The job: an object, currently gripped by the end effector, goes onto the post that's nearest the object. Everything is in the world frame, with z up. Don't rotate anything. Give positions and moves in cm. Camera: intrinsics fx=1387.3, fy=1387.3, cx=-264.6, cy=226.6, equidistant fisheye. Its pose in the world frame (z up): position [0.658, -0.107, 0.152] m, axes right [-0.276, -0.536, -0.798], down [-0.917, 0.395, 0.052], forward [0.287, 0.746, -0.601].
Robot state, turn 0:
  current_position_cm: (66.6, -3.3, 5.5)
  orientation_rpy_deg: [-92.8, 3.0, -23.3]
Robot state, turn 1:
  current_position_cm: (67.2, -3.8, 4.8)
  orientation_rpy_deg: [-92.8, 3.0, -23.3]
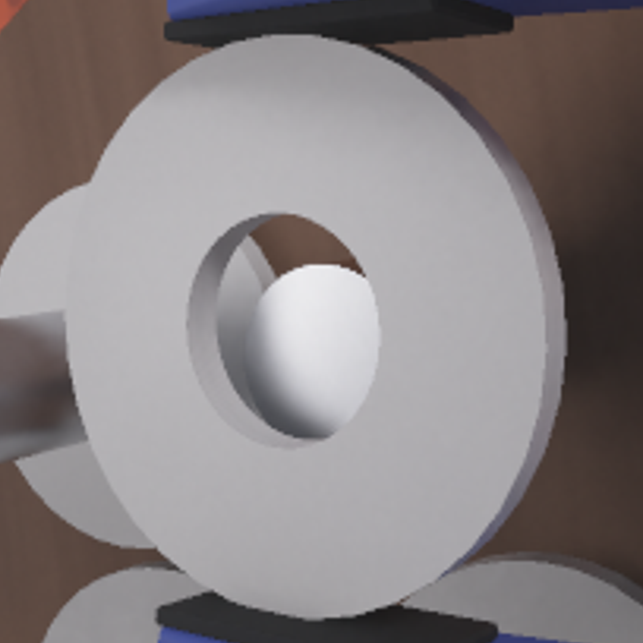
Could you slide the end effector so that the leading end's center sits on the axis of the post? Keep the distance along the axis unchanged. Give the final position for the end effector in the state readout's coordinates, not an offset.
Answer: (66.9, -3.7, 4.8)

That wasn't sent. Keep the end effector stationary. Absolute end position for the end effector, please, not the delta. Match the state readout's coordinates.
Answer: (67.2, -3.8, 4.8)

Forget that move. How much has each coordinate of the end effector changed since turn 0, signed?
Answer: (0.6, -0.5, -0.7)
